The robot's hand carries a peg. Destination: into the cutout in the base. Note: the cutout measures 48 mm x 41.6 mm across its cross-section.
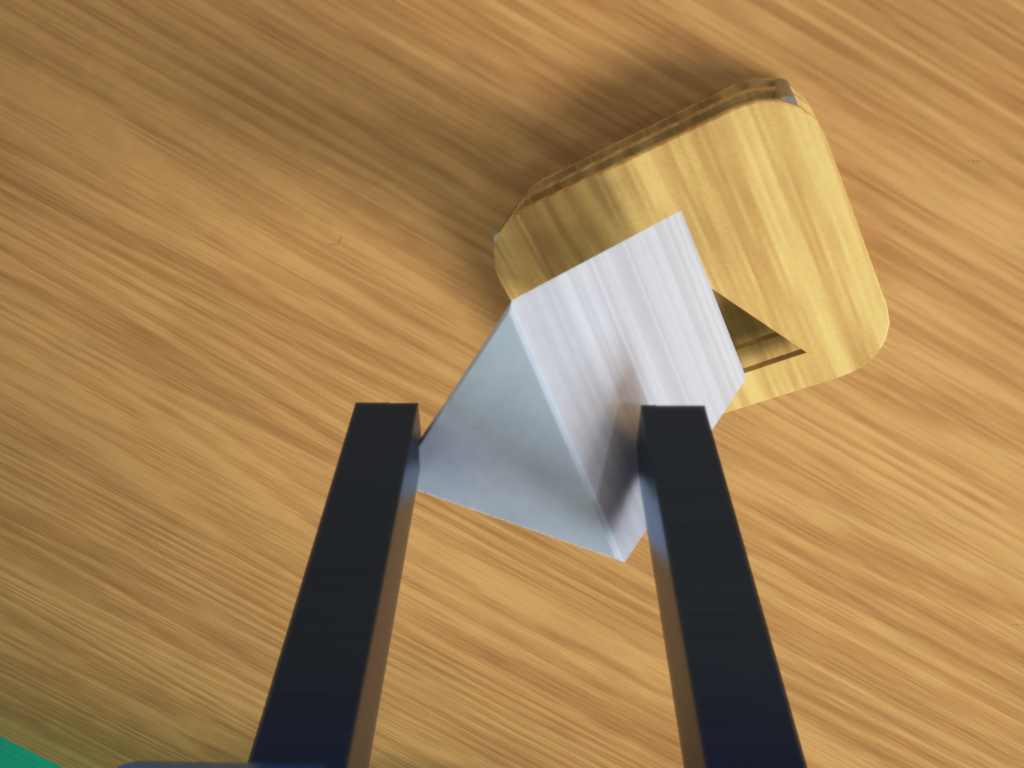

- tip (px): (667, 310)
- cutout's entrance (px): (696, 340)
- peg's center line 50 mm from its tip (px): (584, 382)
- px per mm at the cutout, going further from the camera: 3.4
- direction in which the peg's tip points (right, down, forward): [0.47, -0.34, 0.82]
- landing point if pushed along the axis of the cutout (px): (671, 279)
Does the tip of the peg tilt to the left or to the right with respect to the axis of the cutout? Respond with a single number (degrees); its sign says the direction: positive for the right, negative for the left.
15
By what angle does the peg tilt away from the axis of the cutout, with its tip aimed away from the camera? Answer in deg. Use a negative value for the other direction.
9
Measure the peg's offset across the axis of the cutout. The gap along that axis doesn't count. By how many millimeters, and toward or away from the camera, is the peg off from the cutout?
16.6 mm toward the camera.
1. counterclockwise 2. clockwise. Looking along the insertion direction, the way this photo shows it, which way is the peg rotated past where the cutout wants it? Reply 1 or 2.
2
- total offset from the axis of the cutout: 18.2 mm
